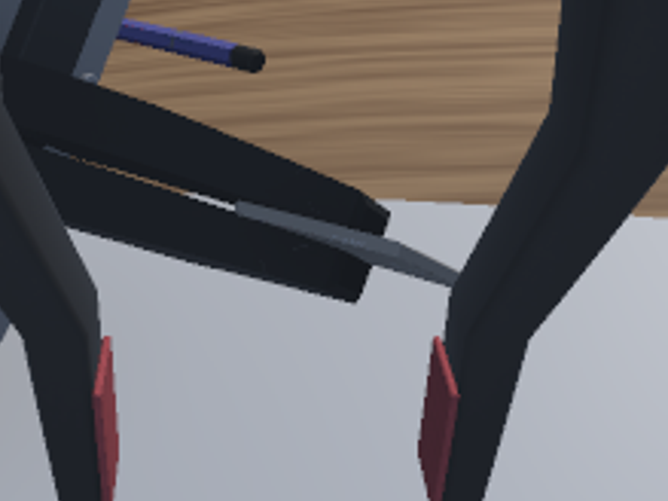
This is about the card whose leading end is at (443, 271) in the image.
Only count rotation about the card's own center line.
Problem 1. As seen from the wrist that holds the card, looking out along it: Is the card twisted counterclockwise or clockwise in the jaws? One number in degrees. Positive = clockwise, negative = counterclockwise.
1

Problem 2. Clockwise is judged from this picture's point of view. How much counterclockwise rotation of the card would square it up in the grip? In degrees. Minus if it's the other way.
-1

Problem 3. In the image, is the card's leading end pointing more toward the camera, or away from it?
Toward
